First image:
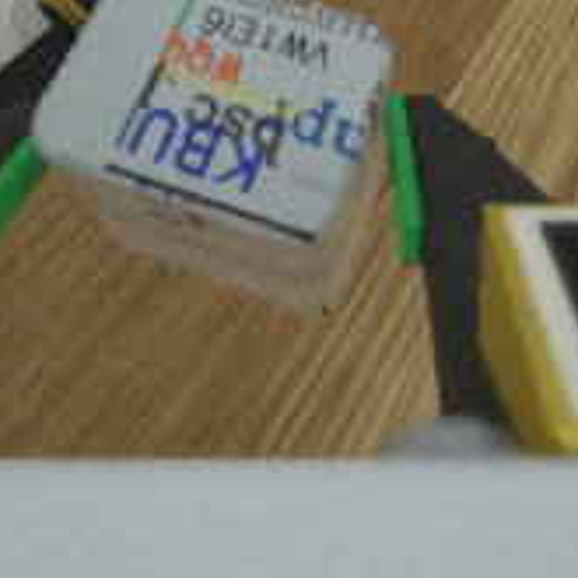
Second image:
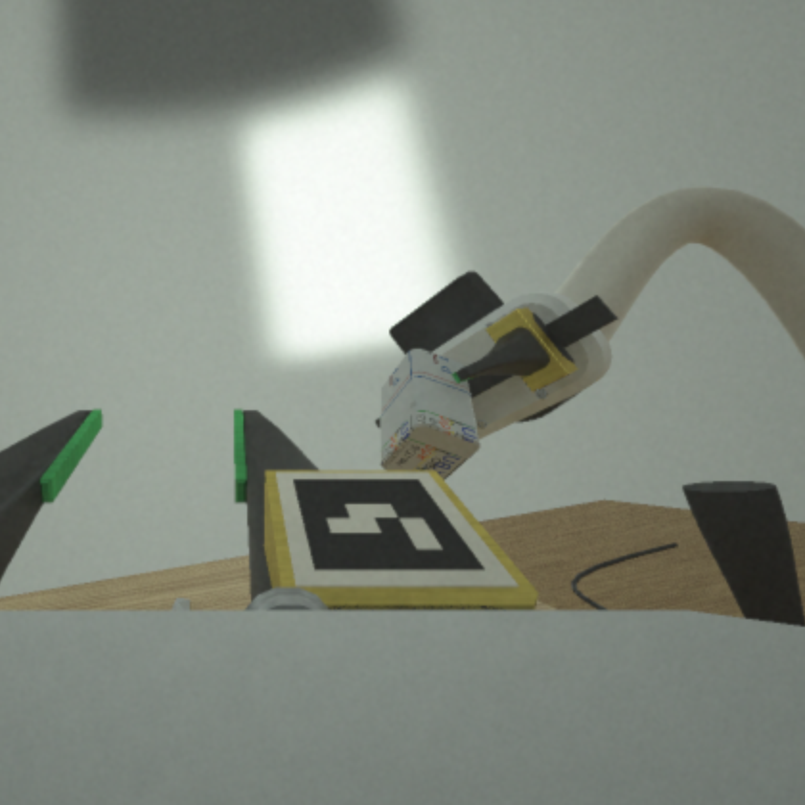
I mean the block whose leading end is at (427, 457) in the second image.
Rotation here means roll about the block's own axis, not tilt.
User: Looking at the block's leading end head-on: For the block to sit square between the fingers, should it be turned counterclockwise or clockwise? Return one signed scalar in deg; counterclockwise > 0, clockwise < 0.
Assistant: -19
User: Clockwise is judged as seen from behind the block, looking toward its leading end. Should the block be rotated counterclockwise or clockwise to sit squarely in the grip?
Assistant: Counterclockwise
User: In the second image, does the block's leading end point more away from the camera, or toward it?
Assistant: Toward
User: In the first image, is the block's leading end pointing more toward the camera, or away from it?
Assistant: Away
